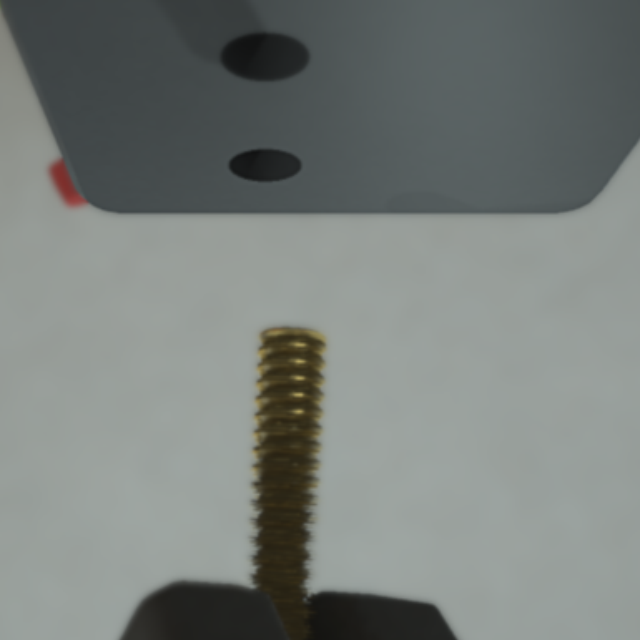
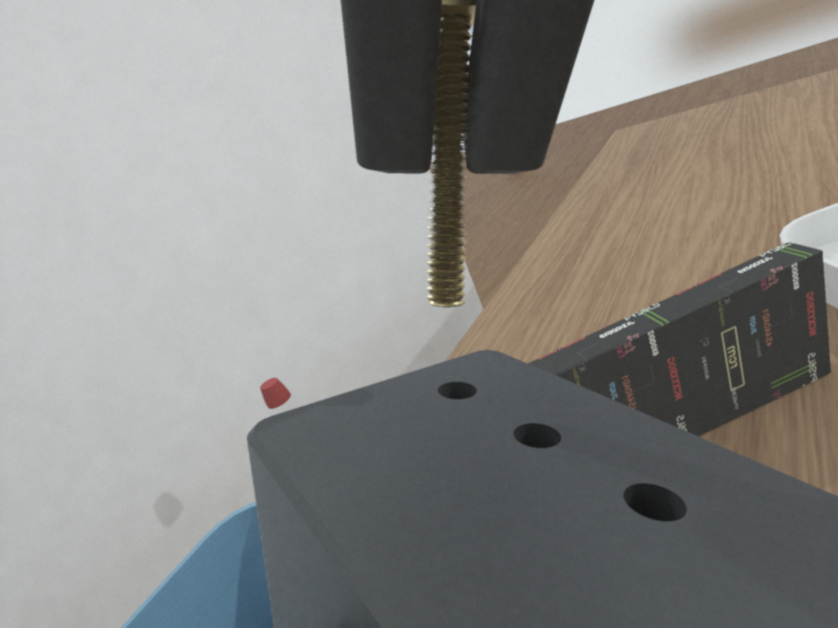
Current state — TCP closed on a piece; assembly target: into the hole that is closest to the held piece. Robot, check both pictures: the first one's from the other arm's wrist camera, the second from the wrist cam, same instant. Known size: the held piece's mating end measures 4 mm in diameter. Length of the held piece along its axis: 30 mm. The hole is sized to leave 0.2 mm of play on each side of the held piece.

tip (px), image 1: (292, 334)
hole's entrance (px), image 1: (265, 165)
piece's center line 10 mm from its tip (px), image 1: (283, 526)
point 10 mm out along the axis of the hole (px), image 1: (265, 328)
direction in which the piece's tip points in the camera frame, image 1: [0.06, -0.92, 0.38]
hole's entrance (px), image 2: (457, 390)
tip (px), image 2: (445, 303)
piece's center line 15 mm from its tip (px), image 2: (448, 150)
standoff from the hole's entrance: 10.3 mm
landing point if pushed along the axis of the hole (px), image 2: (446, 394)
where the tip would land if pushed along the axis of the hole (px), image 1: (290, 166)
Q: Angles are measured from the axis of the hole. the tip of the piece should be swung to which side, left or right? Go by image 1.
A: left
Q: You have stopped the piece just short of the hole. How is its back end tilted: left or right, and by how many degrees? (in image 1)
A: Left, 3.5°
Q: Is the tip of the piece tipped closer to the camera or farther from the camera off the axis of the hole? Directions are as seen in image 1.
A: closer
